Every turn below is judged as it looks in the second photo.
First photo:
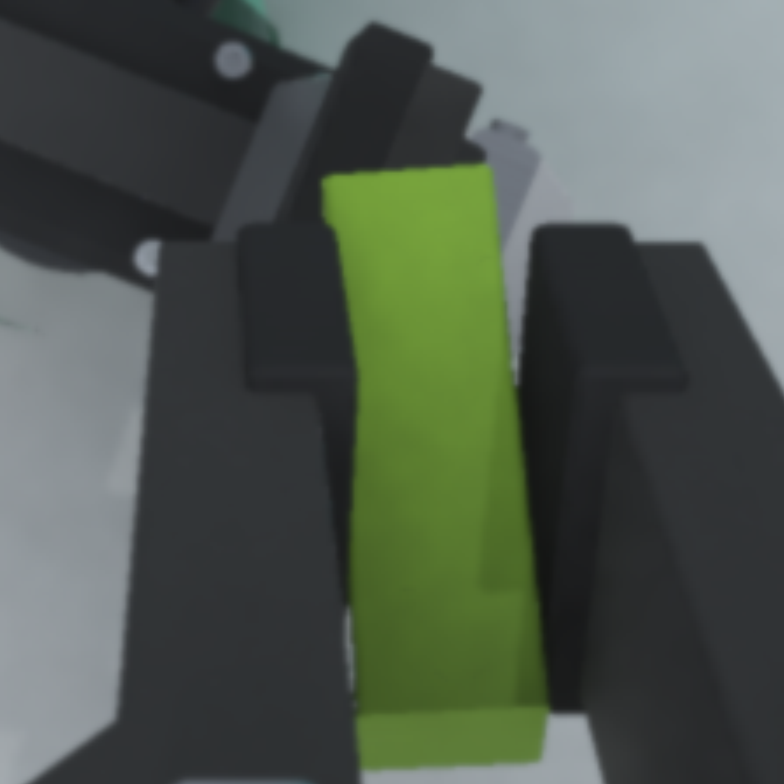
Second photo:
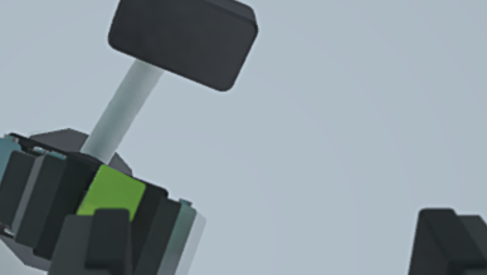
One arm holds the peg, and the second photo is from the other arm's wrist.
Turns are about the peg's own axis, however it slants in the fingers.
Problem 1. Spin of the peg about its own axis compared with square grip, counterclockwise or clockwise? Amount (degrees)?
clockwise, 6°
